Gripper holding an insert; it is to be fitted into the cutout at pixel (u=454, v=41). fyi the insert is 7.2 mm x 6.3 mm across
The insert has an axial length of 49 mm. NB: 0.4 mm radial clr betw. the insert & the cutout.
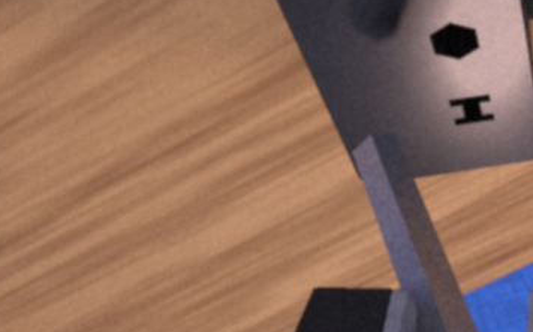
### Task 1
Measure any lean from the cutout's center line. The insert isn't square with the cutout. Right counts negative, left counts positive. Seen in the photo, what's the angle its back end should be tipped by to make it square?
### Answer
20.8°
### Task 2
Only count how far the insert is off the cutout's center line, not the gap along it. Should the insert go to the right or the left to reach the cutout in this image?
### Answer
The right
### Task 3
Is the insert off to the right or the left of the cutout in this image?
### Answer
The left
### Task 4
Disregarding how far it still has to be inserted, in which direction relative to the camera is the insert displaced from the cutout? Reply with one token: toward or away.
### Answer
away
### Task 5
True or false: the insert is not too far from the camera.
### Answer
False
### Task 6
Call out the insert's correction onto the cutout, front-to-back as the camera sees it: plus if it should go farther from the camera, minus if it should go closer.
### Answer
-9 mm
